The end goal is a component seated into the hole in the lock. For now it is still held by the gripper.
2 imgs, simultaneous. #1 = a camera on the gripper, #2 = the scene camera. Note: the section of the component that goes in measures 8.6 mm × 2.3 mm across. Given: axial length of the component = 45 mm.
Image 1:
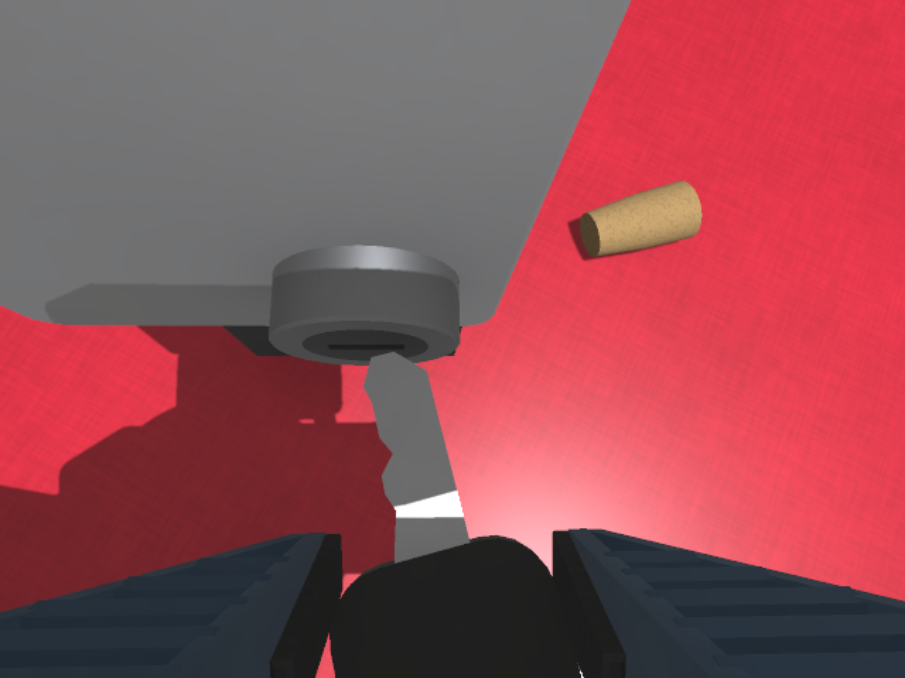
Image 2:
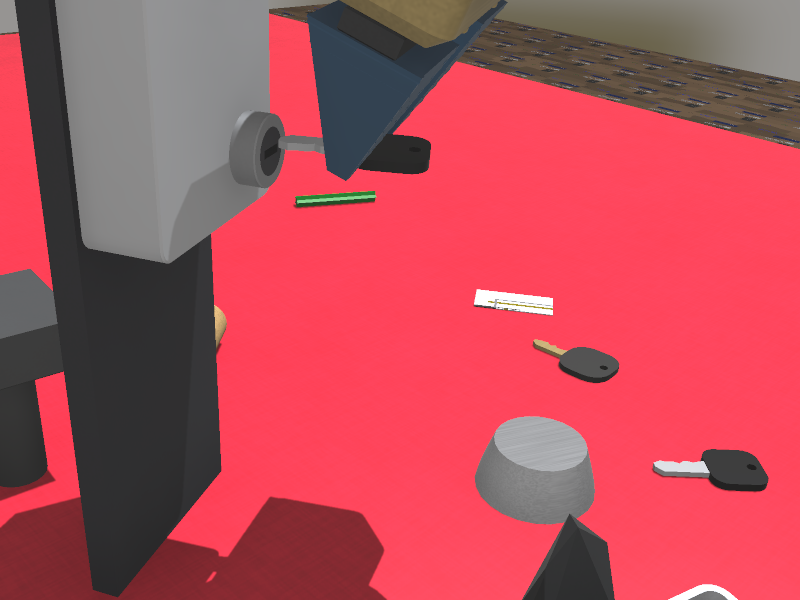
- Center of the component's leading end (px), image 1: [383, 356]
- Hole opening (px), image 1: [366, 346]
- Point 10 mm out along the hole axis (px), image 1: [364, 432]
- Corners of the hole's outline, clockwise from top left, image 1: [326, 343], [404, 344], [404, 349], [329, 349]
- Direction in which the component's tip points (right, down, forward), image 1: [-0.25, -0.94, 0.22]
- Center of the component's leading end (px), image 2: [279, 142]
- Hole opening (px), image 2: [270, 151]
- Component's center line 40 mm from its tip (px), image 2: [413, 154]
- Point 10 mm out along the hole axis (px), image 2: [302, 156]
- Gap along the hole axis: 1.7 mm
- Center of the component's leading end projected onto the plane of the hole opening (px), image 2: [273, 141]
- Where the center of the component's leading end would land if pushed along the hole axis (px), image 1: [383, 341]
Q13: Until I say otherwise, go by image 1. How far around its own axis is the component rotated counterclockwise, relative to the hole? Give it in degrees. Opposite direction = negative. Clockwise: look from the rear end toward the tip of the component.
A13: 3
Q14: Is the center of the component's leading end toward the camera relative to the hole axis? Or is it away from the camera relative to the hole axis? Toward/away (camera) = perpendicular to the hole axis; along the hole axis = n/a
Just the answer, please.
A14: Toward
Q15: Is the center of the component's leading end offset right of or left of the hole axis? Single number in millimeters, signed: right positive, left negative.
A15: 2.0
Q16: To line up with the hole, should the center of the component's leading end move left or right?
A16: Left
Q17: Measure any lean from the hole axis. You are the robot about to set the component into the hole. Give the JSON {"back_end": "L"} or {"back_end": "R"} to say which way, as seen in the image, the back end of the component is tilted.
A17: {"back_end": "R"}
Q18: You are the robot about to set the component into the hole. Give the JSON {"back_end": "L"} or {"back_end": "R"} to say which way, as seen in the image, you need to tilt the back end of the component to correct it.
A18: {"back_end": "L"}
